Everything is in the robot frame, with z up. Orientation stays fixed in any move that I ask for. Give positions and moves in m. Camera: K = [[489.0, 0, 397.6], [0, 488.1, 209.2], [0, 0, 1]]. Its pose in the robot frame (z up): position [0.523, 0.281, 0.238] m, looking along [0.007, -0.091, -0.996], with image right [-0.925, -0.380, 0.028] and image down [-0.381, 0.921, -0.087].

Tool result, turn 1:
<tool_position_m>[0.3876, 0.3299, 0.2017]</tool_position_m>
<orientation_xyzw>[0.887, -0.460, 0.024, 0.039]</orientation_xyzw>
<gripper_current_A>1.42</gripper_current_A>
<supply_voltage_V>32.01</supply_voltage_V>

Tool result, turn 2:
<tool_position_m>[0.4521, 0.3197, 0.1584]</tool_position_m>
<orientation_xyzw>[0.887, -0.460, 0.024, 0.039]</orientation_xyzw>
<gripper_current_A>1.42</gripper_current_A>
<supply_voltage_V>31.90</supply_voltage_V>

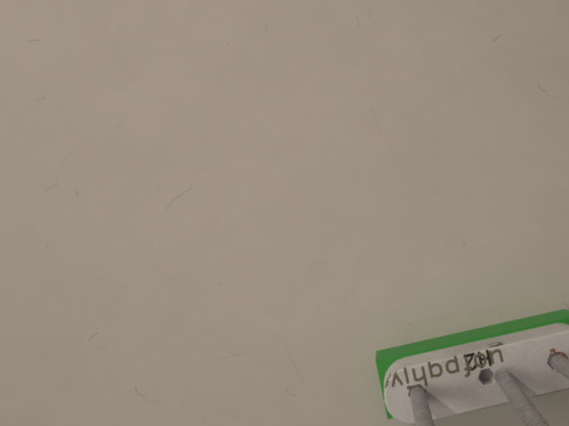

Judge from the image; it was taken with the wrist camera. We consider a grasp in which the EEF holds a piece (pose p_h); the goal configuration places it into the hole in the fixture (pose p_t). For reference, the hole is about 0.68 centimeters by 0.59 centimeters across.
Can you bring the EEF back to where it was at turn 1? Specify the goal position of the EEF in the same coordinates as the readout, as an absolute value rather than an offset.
[0.3876, 0.3299, 0.2017]
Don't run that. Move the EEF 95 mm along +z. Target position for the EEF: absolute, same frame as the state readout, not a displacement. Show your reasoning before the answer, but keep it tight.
Now at [0.4521, 0.3197, 0.1584]
Move by [0.0000, 0.0000, 0.0950]
x: 0.4521 + 0.0000 = 0.4521
y: 0.3197 + 0.0000 = 0.3197
z: 0.1584 + 0.0950 = 0.2534
Answer: [0.4521, 0.3197, 0.2534]
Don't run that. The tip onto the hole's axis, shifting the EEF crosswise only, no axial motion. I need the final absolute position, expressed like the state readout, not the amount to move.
[0.4563, 0.3228, 0.1584]
